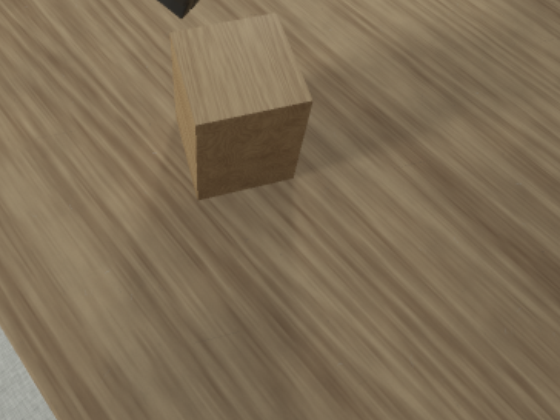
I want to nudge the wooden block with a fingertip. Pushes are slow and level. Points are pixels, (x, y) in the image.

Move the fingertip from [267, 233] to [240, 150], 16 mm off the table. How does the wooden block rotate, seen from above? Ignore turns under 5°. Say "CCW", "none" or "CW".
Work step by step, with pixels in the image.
In the image, it goes mostly up.
The center of mass is at [235, 110]. Projected to the push's height, it's at [233, 134].
The push's line passes through the center of mass.
Pushing up, through the center of mass, slides it with almost no turn.
Answer: none
